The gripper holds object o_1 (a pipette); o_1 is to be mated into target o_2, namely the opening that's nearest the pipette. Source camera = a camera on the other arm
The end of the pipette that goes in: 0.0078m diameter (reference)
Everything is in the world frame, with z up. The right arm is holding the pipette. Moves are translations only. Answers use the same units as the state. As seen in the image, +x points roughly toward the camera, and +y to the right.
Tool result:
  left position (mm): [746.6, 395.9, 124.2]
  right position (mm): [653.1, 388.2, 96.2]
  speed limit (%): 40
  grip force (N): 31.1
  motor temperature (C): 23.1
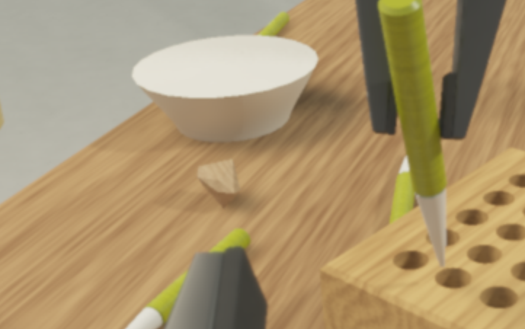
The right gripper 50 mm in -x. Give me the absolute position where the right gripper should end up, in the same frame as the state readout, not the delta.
[603.1, 388.2, 96.2]

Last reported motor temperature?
23.1 C

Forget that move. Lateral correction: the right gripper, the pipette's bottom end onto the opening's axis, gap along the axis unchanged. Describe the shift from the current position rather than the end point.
[-2.7, 2.9, 0.0]
